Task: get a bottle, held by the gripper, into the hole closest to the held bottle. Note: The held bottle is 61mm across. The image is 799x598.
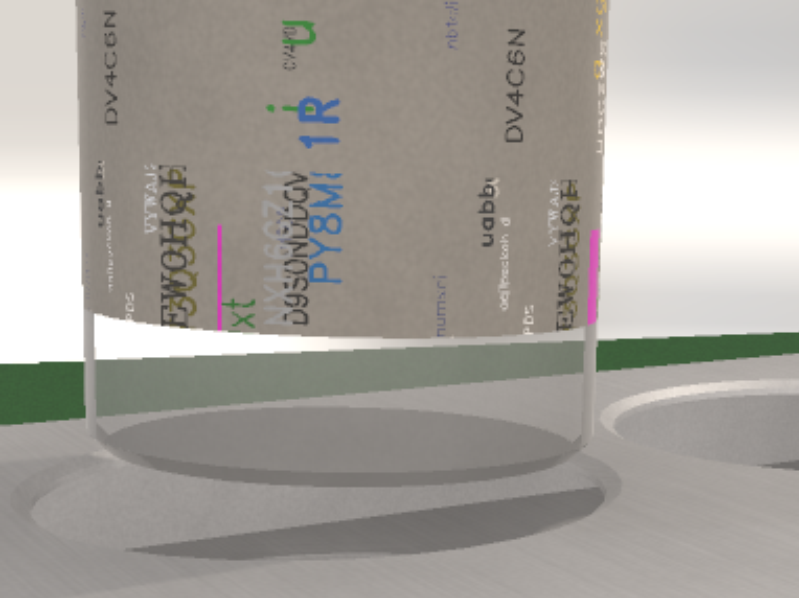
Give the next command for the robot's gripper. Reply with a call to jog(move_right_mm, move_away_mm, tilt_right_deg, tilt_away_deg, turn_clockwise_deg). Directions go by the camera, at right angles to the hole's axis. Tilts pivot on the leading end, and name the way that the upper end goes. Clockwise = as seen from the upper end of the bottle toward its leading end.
jog(-2.6, -0.4, -2, -2, 0)
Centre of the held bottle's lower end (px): [345, 442]
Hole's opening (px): [325, 482]
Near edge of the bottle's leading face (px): [348, 487]
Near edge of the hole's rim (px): [325, 554]
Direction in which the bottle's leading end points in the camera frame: [-0.04, 0.98, 0.20]
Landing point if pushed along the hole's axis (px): [346, 480]
